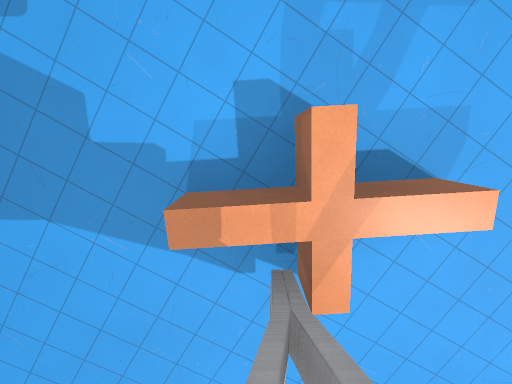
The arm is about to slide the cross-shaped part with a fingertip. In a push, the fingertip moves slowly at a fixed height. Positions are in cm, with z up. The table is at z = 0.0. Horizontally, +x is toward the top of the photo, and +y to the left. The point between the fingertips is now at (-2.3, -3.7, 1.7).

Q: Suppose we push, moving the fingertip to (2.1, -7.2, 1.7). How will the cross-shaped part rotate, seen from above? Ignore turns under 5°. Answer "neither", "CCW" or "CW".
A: CCW

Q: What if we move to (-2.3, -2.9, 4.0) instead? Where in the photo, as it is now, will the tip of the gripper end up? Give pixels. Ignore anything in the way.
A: (266, 326)

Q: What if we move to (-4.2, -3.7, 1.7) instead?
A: (279, 322)

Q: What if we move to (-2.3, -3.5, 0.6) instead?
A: (272, 274)
